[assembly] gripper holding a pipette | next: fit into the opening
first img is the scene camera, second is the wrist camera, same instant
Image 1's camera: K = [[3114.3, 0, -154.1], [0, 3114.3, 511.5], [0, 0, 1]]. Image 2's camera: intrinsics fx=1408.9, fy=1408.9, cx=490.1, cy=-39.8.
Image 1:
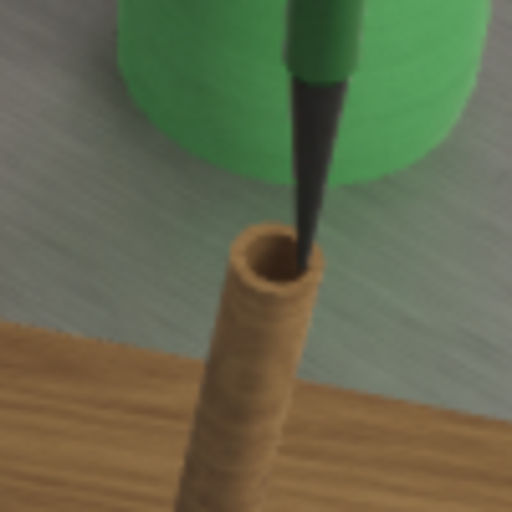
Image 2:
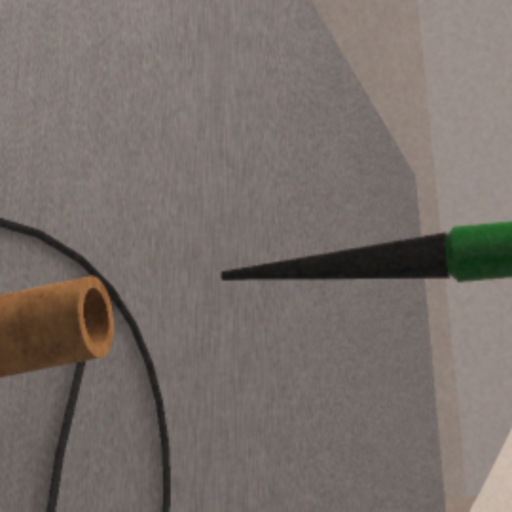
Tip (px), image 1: [302, 265]
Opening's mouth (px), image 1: [277, 258]
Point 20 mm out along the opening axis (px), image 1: [312, 110]
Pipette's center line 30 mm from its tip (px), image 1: [322, 37]
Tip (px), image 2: [222, 275]
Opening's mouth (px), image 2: [96, 316]
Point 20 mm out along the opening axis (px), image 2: [267, 282]
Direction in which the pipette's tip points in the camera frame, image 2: [-0.99, 0.10, 0.06]
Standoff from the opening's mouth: 11.3 mm
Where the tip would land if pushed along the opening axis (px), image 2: [132, 293]
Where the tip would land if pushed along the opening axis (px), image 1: [282, 345]

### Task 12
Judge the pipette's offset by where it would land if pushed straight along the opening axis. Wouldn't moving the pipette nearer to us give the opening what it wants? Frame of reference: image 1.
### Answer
No

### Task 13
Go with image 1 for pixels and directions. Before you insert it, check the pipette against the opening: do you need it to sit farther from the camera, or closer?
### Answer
Farther

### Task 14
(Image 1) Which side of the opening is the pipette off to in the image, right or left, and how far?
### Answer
Right, 2.4 mm

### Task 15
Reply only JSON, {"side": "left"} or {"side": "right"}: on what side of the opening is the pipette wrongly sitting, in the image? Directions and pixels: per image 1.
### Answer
{"side": "right"}

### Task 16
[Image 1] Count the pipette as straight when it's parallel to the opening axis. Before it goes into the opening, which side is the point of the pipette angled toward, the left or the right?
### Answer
It's angled toward the right.

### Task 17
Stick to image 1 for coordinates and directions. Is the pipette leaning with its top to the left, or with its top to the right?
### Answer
Top to the left

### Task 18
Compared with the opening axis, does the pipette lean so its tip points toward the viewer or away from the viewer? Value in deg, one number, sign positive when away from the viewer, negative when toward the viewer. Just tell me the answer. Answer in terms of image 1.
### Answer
5
